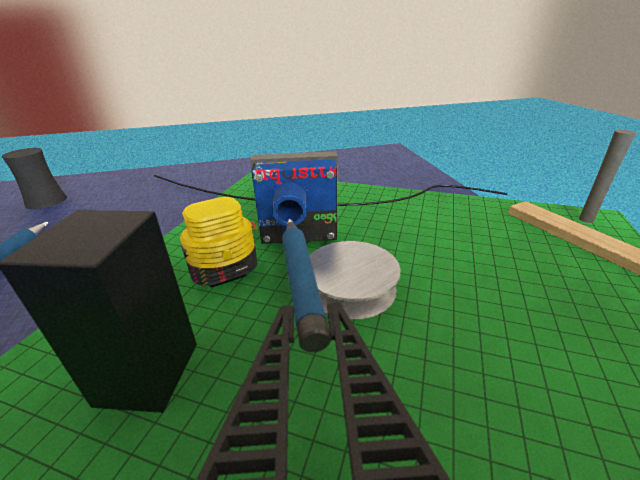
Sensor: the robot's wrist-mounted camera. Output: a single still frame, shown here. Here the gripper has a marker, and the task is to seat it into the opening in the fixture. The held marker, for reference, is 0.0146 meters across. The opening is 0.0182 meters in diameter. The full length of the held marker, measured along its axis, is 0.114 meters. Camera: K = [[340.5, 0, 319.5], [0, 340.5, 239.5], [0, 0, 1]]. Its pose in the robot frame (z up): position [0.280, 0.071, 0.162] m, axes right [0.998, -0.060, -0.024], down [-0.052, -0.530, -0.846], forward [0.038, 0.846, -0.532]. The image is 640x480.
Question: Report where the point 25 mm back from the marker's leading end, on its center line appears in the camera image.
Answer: [293, 238]

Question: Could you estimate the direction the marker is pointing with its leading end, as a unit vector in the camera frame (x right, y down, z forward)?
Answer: [-0.17, -0.52, 0.83]

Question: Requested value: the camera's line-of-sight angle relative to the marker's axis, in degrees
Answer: 29

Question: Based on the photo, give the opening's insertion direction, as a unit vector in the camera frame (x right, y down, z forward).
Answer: [-0.06, -0.53, 0.85]

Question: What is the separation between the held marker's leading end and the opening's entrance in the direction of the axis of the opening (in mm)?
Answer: 3

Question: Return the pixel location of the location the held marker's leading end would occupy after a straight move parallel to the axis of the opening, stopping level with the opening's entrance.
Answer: [289, 218]

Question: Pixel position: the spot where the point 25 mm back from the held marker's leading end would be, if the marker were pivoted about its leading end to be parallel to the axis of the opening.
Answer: [289, 238]

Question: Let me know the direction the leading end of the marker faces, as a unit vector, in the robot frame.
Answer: [-0.12, 0.99, 0.00]

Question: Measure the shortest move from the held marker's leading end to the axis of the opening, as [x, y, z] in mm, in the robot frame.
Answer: [0.3, 0.0, 5.4]

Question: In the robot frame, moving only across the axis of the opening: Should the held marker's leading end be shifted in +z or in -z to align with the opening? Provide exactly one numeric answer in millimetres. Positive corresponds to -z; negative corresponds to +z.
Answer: -5

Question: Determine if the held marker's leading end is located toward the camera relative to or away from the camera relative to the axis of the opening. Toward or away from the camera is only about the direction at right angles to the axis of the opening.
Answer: Away

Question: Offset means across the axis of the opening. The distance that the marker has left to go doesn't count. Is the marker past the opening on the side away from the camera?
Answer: Yes
